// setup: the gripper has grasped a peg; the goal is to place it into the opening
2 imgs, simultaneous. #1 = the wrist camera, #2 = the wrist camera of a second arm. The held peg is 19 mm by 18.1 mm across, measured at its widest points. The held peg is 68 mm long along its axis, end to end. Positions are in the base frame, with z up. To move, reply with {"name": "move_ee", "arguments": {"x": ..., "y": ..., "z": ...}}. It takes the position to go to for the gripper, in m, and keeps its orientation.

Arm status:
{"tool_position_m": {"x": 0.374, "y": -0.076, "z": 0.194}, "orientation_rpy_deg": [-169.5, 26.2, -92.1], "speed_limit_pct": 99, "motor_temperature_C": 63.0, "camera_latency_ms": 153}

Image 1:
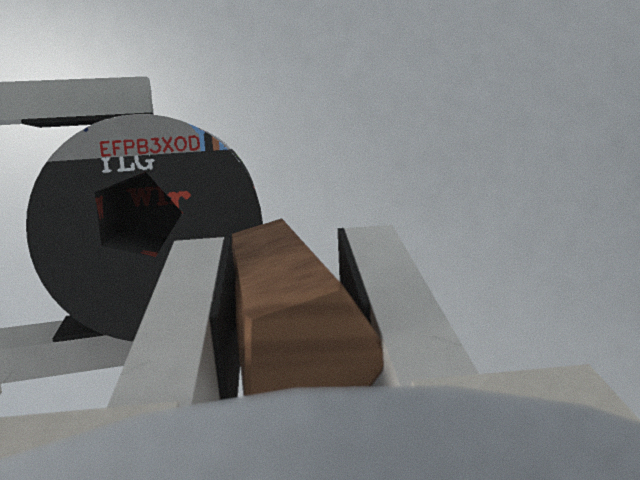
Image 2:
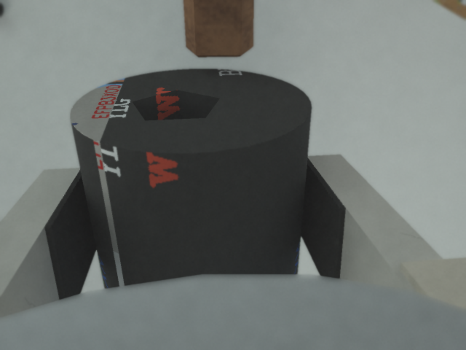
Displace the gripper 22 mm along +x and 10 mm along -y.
{"name": "move_ee", "arguments": {"x": 0.396, "y": -0.086, "z": 0.194}}
